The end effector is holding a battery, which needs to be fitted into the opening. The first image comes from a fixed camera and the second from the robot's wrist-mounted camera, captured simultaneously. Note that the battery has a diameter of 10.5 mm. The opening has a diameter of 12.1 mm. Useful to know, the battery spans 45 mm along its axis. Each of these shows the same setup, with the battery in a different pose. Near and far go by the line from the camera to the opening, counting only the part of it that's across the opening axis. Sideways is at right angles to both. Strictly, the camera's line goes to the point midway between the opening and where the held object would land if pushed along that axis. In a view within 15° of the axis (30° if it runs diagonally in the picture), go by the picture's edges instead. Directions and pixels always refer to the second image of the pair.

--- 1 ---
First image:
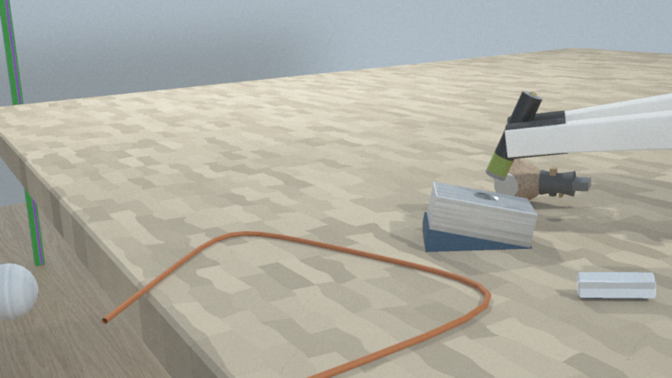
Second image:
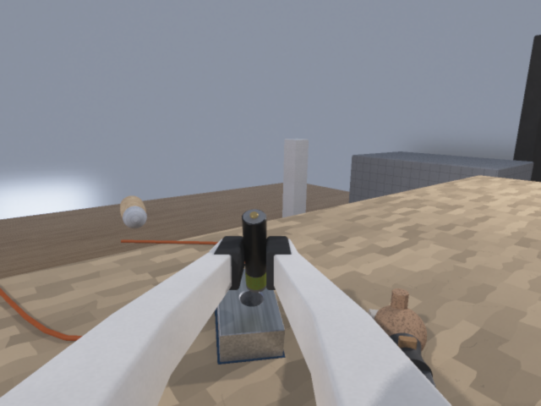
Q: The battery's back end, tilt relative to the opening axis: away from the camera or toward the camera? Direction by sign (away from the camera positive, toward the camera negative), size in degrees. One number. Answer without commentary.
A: -11.7

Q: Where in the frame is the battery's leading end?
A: (256, 284)

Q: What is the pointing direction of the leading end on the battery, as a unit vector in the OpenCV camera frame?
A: [0.00, 0.80, 0.60]

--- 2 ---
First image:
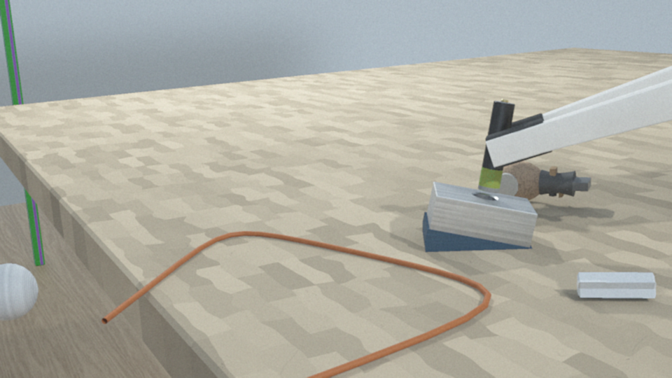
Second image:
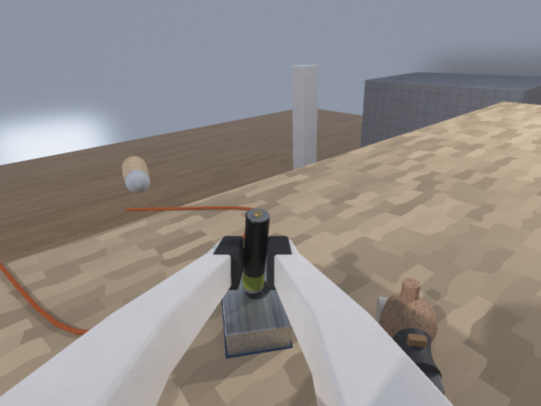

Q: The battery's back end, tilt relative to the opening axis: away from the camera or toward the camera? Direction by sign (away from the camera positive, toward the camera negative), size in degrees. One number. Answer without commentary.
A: 1.9

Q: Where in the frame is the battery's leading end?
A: (252, 285)

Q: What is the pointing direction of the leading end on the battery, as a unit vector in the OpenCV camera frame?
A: [-0.08, 0.82, 0.57]

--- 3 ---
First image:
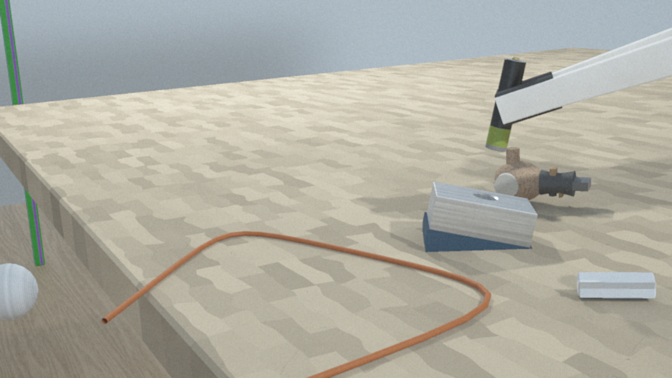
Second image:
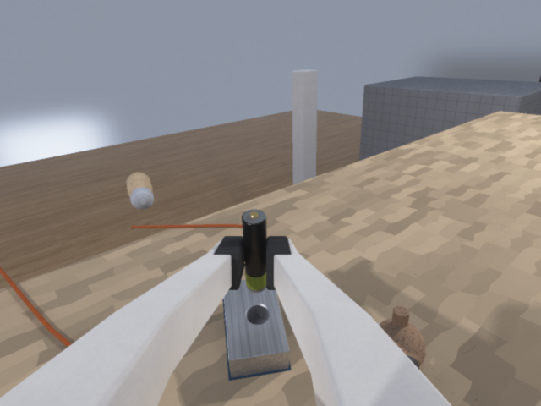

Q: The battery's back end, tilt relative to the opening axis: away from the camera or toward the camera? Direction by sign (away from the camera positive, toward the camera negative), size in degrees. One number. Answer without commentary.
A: 0.0

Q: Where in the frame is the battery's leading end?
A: (256, 284)

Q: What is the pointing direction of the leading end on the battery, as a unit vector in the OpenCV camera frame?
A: [0.00, 0.80, 0.60]

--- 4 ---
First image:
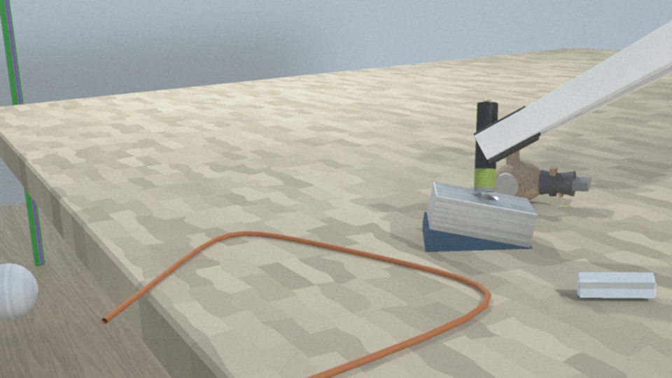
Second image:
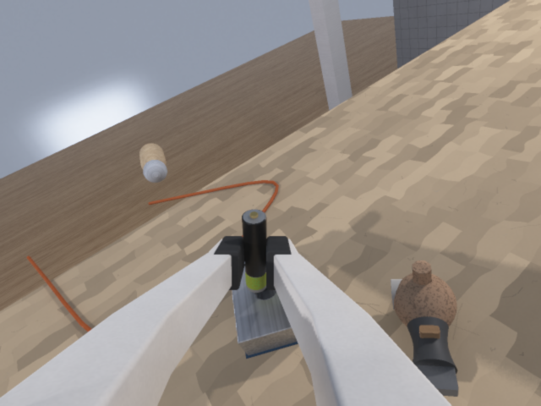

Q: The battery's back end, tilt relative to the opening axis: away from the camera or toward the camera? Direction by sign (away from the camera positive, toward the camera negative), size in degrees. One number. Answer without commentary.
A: 4.1

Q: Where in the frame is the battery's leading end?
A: (256, 284)

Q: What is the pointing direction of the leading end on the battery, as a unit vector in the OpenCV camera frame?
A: [0.00, 0.80, 0.60]

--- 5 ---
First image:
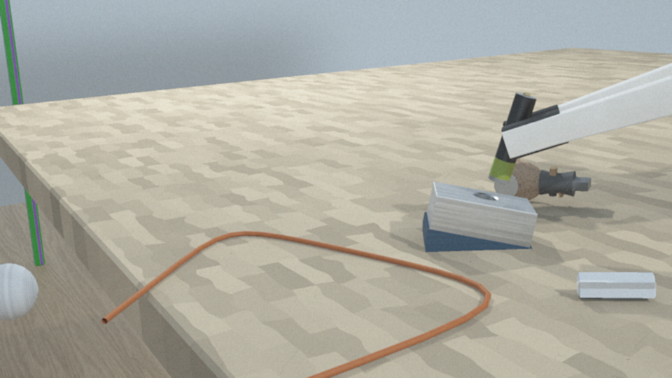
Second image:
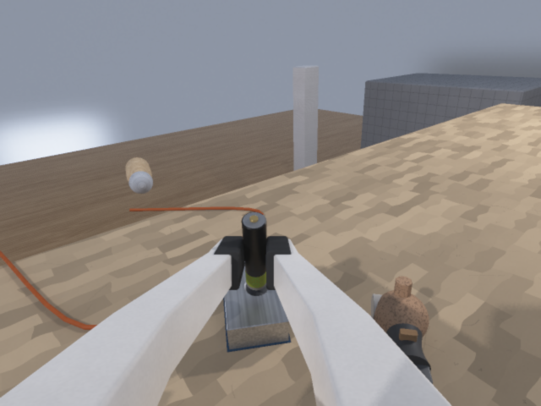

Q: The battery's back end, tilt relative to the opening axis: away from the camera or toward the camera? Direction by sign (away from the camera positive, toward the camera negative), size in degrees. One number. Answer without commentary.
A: -5.2

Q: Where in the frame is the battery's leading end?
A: (256, 281)

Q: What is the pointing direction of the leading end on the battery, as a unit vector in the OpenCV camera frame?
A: [0.00, 0.74, 0.67]
